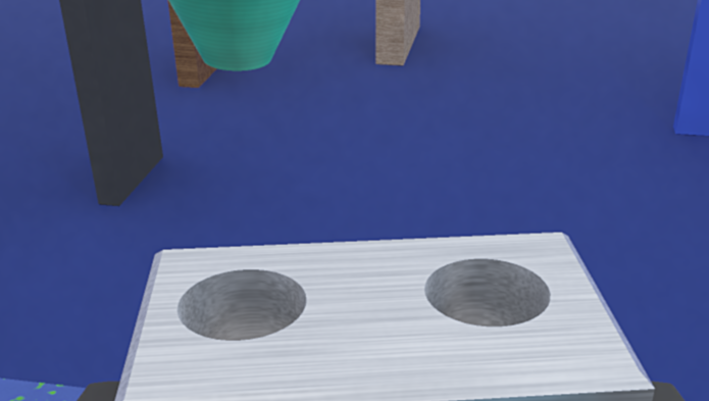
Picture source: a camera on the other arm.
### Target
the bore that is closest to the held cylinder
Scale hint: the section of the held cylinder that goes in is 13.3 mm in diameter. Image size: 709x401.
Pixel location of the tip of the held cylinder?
(237, 58)

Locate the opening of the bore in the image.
(242, 302)

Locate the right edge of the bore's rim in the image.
(306, 296)

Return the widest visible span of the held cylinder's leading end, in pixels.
67 px

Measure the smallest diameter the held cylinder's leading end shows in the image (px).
24 px

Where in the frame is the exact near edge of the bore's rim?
(245, 340)

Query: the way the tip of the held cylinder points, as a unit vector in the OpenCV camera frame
[-0.05, 0.84, 0.54]

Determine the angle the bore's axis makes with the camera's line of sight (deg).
57°

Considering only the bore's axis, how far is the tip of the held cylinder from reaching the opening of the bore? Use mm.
27.2 mm

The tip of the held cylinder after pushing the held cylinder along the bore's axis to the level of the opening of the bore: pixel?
(259, 318)

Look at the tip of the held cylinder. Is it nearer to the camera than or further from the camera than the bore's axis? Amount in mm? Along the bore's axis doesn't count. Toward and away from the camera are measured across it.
nearer, 3.3 mm

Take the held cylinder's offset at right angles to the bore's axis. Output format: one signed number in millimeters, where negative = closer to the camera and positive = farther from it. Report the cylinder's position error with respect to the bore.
-3.3

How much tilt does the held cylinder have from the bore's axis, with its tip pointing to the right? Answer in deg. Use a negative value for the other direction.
-2

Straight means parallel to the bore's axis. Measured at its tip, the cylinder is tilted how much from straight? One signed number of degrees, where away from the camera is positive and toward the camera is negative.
+3°

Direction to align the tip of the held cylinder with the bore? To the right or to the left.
left

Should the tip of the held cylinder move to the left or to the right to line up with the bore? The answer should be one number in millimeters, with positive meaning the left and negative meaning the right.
1.6
